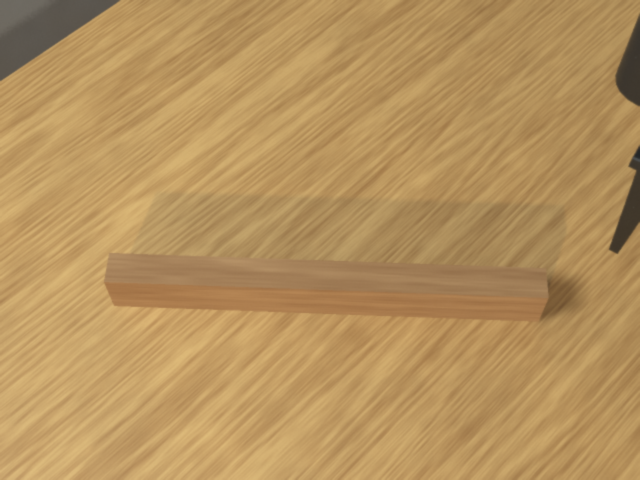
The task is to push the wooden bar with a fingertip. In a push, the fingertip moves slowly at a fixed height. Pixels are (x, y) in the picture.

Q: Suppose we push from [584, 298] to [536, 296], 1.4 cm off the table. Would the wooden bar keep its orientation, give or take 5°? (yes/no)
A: yes
